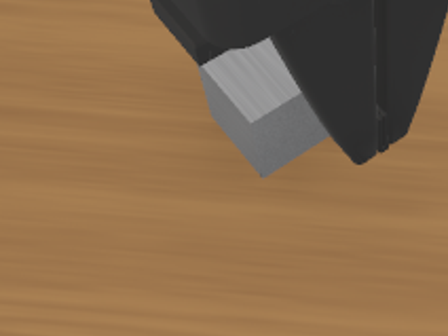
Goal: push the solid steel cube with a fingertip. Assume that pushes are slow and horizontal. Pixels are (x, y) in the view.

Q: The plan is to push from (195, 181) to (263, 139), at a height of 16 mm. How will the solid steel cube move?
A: It slides, and turns counterclockwise by about 30° (seen from above).
